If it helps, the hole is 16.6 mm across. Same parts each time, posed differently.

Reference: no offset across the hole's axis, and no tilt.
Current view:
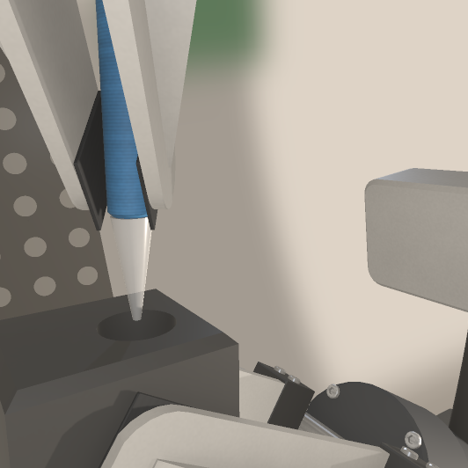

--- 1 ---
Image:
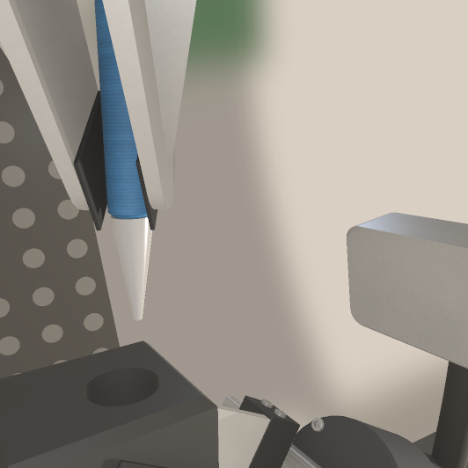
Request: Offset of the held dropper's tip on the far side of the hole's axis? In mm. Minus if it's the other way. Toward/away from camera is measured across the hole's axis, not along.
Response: -4.7
